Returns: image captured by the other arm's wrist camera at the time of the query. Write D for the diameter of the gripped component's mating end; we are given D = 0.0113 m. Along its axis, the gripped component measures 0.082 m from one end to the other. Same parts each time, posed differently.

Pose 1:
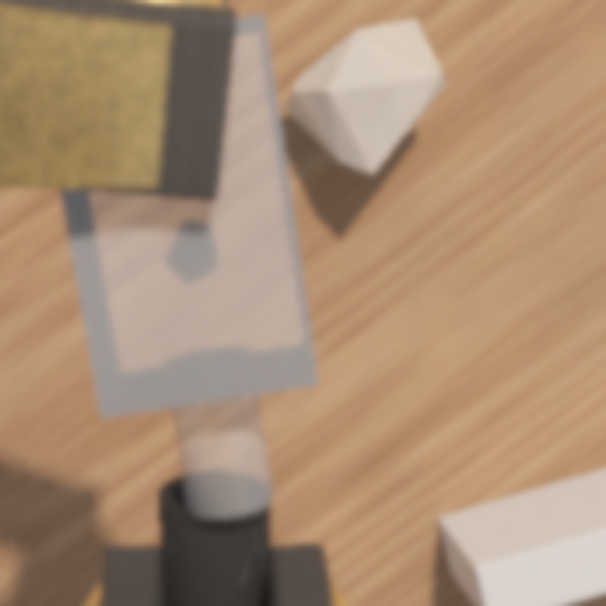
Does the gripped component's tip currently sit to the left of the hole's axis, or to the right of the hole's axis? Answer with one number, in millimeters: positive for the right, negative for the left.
+2
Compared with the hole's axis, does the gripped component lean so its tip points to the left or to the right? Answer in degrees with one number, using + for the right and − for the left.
+8.5
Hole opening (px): [214, 493]
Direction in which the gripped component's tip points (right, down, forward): [0.16, 0.97, 0.19]
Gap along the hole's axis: 1 mm

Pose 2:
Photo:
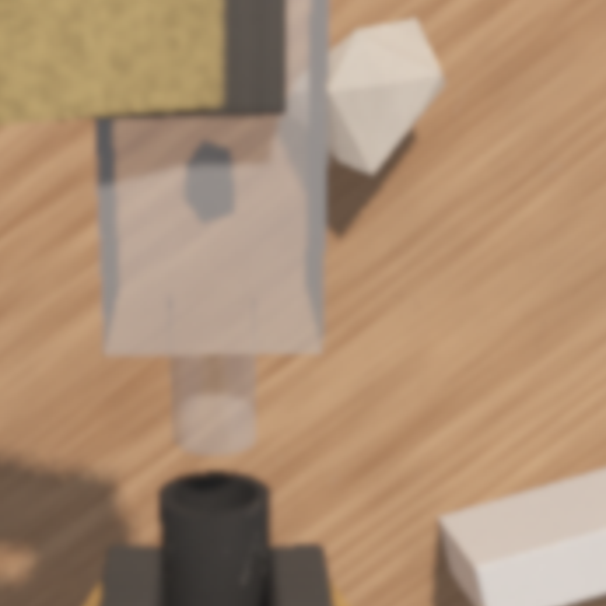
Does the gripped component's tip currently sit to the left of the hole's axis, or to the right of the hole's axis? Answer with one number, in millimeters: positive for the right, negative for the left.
0
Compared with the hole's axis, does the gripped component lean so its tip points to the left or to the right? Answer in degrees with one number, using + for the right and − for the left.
0.0
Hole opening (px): [214, 493]
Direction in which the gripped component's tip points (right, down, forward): [0.02, 0.94, 0.35]
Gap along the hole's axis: 8 mm
